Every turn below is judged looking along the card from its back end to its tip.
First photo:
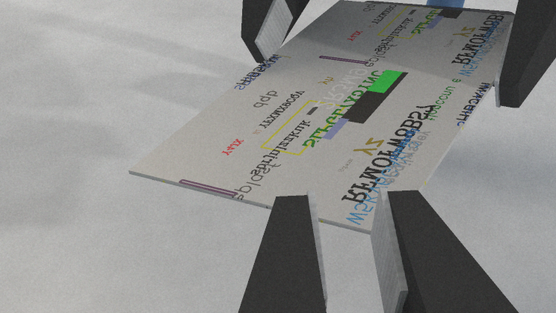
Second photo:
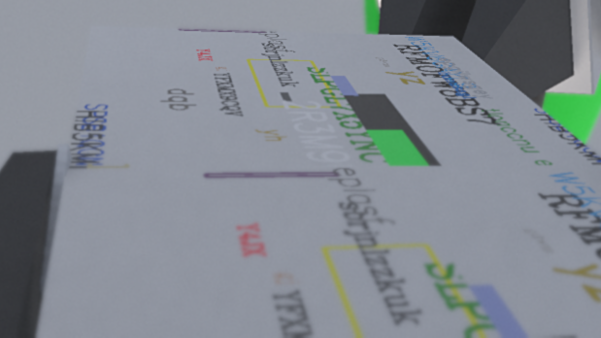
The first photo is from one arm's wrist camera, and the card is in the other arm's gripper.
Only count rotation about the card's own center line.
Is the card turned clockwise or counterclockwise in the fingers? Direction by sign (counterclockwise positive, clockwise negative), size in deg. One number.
-5

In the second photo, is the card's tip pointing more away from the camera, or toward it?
Away

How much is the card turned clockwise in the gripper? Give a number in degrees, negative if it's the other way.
5
